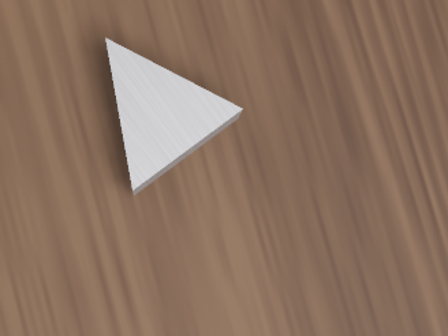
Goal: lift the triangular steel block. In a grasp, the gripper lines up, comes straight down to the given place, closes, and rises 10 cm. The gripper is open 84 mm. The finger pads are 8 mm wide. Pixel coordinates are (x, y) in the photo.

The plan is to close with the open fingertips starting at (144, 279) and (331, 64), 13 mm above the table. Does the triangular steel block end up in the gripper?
No
